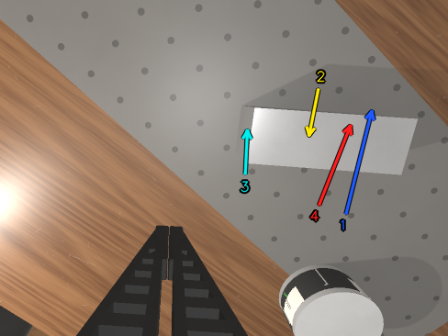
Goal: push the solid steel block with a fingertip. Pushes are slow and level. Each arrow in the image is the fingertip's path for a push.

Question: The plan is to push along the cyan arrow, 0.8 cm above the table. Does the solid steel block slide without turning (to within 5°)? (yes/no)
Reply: no
